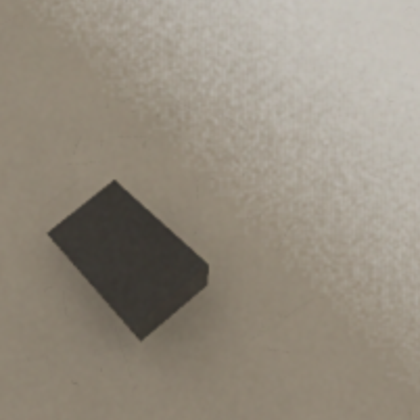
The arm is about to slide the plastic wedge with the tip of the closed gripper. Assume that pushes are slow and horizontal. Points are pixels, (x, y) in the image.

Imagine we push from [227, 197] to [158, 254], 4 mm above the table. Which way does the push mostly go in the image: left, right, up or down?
left

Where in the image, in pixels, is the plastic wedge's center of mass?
[137, 267]

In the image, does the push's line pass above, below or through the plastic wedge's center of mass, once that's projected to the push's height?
Through it

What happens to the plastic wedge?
It slides along with almost no turn.
